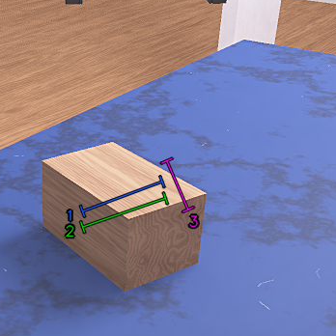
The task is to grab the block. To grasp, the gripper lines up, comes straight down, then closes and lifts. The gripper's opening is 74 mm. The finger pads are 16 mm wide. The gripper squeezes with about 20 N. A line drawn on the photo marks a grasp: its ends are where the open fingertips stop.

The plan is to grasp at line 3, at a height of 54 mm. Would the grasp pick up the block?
No
